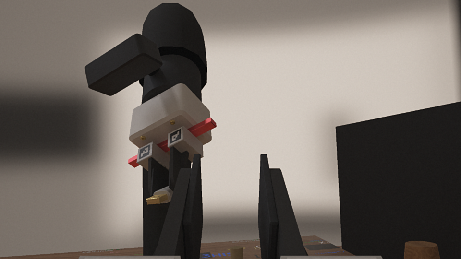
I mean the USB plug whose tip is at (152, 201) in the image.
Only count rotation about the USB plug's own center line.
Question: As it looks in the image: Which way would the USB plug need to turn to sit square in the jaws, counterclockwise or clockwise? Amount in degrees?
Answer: counterclockwise, 15°
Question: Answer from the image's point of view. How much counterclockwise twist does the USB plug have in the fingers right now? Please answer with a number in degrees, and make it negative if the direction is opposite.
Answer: -15
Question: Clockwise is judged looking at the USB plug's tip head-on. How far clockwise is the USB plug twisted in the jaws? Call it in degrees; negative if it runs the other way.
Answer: 15
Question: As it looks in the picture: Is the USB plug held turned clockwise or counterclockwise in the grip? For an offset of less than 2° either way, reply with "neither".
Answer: clockwise
